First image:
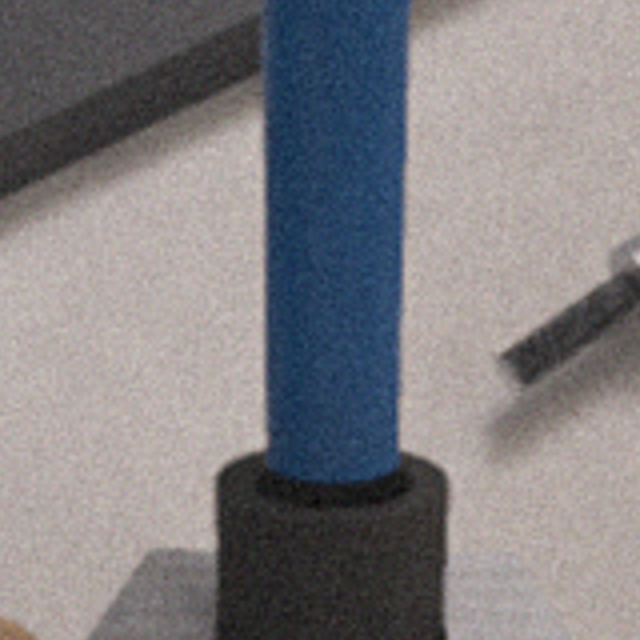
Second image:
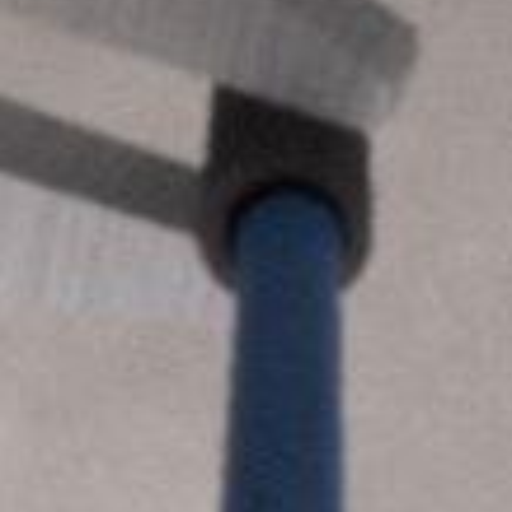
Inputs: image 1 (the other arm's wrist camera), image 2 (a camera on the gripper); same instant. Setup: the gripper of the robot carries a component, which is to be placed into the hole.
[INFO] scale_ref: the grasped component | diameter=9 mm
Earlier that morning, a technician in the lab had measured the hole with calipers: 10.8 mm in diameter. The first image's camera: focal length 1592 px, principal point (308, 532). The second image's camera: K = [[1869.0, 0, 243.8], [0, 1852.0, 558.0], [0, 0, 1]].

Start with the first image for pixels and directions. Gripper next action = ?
It's lined up and straight, so guide it straight in.
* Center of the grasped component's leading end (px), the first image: (332, 459)
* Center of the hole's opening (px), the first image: (331, 479)
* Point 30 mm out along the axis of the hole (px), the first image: (335, 8)
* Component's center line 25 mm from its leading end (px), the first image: (335, 72)
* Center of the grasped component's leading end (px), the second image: (289, 242)
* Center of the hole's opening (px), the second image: (284, 234)
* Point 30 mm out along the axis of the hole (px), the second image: (279, 418)
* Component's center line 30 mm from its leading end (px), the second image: (284, 429)
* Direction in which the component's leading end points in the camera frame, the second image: [0.03, -0.61, 0.79]
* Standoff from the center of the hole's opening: 1.3 mm
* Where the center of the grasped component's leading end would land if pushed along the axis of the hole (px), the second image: (289, 235)
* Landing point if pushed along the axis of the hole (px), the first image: (332, 477)
